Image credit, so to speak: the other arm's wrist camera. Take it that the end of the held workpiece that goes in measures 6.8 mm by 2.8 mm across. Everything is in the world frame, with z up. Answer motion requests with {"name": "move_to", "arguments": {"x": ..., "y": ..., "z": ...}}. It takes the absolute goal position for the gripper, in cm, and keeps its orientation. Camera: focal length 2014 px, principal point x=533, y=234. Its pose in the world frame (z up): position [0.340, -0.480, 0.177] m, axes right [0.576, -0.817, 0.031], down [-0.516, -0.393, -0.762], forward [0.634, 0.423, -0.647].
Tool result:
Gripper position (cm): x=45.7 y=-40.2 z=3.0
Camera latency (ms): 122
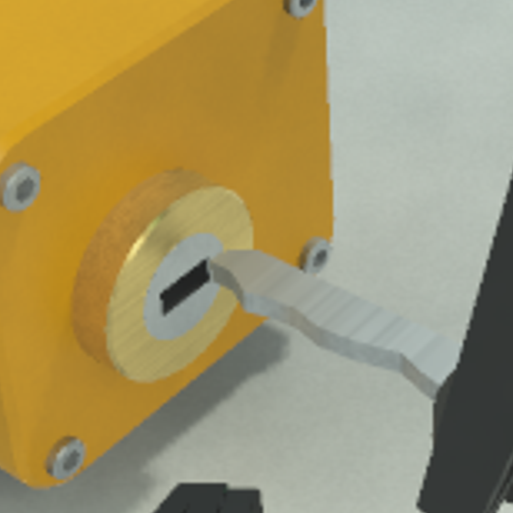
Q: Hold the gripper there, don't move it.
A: {"name": "move_to", "arguments": {"x": 45.7, "y": -40.2, "z": 3.0}}
